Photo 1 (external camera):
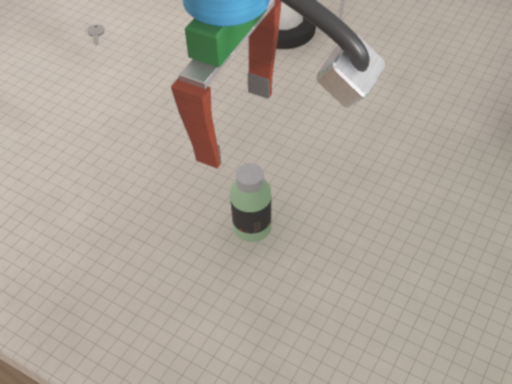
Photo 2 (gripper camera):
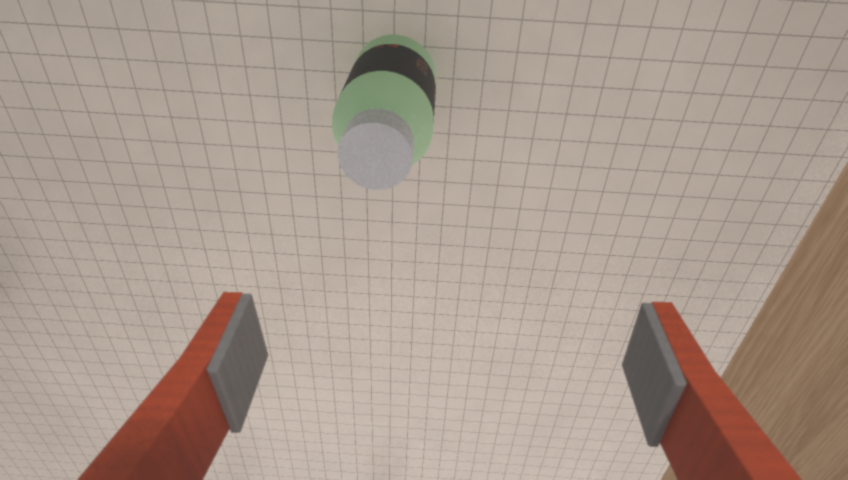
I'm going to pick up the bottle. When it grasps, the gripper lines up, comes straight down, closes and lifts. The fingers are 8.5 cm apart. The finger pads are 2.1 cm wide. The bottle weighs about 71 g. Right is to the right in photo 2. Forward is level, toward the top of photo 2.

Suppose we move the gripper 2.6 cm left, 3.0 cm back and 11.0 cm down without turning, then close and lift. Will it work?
No.

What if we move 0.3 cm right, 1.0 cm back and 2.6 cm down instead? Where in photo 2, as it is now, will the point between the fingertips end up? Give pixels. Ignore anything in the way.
(454, 286)

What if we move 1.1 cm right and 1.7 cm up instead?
(496, 394)

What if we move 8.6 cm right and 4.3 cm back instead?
(754, 449)

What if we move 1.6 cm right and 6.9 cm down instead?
(493, 179)

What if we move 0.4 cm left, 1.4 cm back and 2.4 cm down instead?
(427, 302)

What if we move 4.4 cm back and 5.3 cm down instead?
(442, 308)

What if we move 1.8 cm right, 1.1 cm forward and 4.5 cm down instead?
(508, 187)
